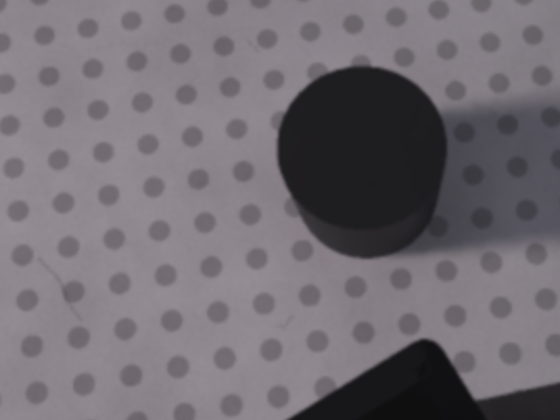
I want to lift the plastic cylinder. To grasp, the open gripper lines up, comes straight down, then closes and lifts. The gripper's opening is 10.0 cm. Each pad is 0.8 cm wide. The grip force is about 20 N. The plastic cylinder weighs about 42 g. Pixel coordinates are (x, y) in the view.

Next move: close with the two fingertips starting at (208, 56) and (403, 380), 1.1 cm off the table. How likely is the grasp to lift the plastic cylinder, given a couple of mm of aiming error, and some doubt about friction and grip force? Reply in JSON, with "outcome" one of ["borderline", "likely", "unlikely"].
{"outcome": "unlikely"}
